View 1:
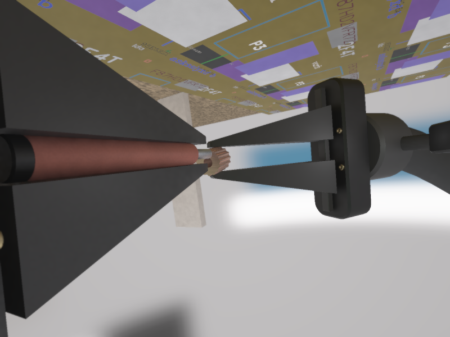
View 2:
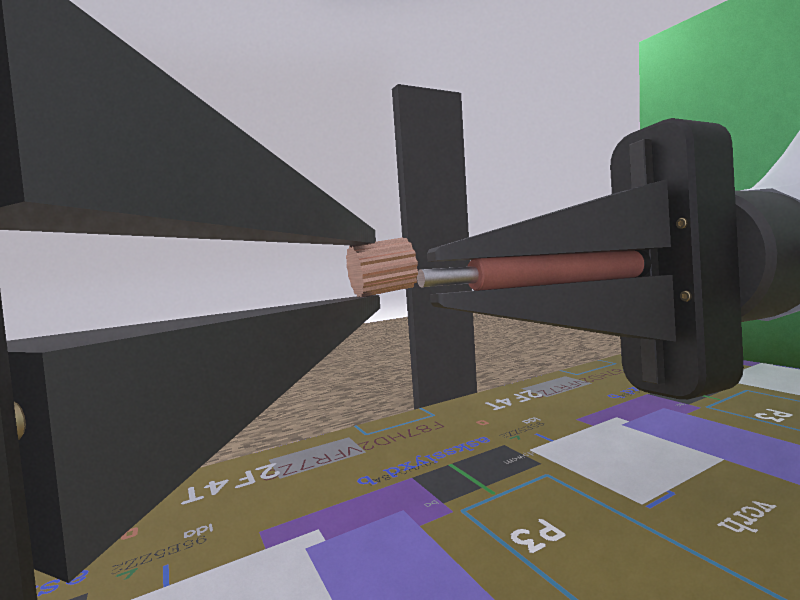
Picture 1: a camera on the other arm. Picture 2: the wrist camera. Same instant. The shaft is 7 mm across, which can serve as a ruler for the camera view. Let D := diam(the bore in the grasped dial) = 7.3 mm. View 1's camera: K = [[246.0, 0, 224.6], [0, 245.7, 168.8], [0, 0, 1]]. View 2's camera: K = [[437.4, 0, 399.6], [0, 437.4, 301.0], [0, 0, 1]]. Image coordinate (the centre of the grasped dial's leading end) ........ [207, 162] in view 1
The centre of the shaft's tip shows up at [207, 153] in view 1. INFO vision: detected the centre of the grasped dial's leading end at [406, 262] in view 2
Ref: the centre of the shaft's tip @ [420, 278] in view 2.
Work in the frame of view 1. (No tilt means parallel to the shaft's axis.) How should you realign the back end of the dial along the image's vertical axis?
Tilt it down
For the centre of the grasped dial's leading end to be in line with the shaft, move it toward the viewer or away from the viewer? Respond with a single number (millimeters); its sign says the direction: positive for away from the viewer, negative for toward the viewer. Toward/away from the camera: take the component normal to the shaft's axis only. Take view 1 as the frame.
-2.6
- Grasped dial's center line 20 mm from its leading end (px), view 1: [218, 158]
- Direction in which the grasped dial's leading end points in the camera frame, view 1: [-0.37, 0.18, -0.91]
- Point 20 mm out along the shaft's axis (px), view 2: [372, 281]
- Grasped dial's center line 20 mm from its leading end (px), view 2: [358, 271]
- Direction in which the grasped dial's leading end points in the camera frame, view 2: [0.91, -0.19, 0.36]
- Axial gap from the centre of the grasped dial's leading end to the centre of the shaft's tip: 4.3 mm
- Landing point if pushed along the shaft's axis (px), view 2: [416, 262]
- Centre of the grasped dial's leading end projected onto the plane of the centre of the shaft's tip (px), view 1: [205, 163]
